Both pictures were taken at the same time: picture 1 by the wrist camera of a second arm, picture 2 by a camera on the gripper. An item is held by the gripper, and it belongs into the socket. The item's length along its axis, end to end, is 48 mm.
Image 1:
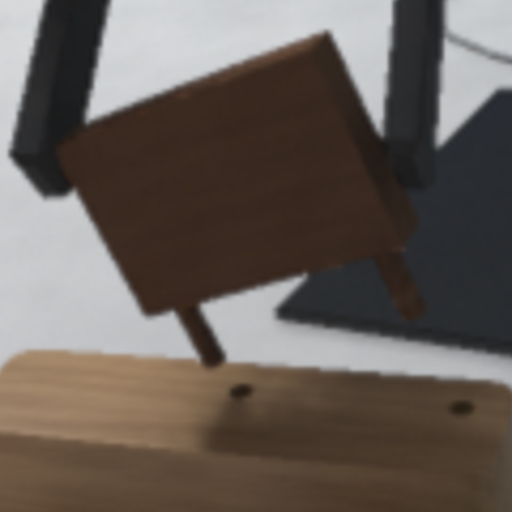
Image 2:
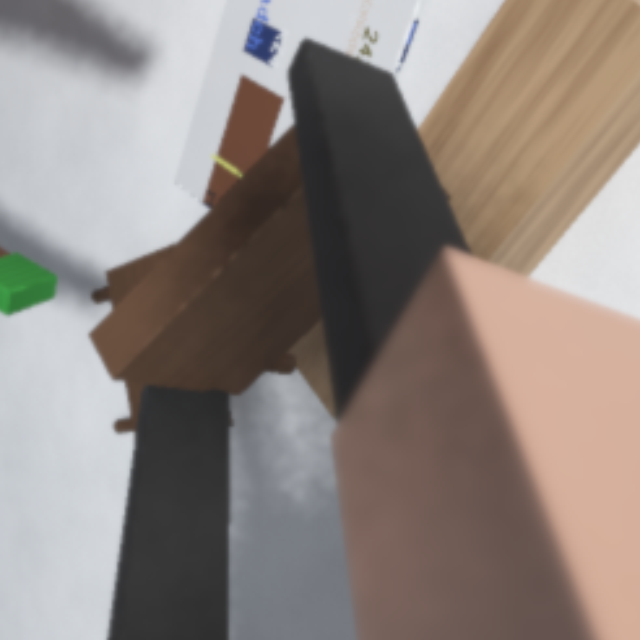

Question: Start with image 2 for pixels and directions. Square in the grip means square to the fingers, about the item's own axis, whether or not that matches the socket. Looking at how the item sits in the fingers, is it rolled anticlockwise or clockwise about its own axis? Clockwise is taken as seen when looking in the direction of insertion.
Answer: clockwise

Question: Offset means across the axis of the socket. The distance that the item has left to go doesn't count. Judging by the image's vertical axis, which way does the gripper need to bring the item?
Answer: Down

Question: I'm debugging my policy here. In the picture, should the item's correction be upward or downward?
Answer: Downward

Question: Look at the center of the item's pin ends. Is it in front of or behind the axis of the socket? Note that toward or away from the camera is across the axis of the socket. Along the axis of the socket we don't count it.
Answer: in front

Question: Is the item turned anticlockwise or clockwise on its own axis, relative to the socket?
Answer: clockwise

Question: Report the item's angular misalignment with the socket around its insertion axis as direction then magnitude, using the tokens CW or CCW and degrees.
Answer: CW 2

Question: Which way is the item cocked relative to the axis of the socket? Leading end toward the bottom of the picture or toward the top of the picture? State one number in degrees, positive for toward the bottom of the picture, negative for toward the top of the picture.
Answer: 12

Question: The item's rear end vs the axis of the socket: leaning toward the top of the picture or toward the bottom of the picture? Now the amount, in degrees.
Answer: up, 12 deg

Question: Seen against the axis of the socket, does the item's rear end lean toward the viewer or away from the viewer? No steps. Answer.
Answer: toward

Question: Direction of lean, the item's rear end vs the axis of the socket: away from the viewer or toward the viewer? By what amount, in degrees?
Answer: toward, 15 deg
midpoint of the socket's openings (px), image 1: [348, 399]
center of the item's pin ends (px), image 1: [311, 340]
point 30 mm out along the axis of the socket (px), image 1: [329, 246]
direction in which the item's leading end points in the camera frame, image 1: [0.41, 0.80, 0.43]
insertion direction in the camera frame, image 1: [0.11, 0.83, 0.55]
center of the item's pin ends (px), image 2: [363, 294]
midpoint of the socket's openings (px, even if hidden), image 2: [392, 310]
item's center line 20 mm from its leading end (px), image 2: [310, 275]
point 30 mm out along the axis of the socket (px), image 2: [286, 326]
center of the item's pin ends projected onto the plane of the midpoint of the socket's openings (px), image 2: [403, 289]
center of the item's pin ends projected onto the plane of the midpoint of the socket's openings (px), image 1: [320, 400]

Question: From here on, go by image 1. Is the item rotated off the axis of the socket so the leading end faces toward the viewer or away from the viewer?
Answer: toward

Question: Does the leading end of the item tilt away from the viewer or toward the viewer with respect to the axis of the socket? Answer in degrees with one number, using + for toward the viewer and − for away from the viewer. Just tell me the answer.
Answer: 7

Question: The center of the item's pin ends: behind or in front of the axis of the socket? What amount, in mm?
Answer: behind, 1 mm
